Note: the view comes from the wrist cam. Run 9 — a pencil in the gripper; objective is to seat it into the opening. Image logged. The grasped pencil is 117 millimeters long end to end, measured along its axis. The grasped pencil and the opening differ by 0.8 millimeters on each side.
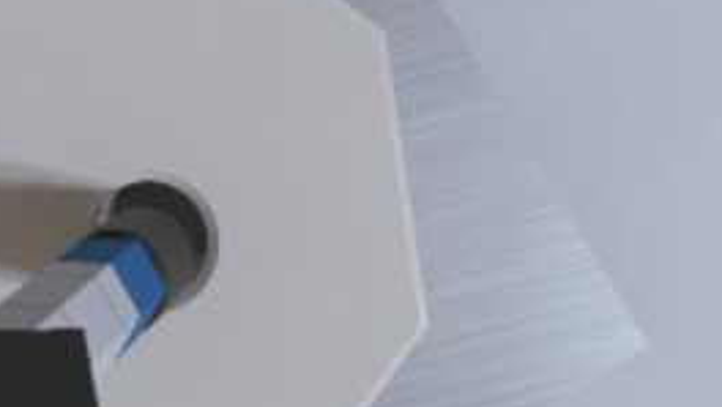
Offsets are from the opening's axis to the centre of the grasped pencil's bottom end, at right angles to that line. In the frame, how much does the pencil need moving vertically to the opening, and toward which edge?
0.9 mm, toward the top edge
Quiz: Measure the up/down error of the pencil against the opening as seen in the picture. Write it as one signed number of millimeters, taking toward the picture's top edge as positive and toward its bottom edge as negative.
-0.9 mm
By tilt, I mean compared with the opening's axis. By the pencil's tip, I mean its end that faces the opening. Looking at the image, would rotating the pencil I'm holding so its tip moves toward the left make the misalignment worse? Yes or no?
No
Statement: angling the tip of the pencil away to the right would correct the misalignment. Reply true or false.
false
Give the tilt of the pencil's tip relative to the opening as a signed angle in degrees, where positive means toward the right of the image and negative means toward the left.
+9.1°
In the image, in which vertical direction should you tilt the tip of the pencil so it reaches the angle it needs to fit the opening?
Down
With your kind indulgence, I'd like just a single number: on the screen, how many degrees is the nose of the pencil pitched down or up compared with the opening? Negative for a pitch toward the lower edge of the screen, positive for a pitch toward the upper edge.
+5.5°
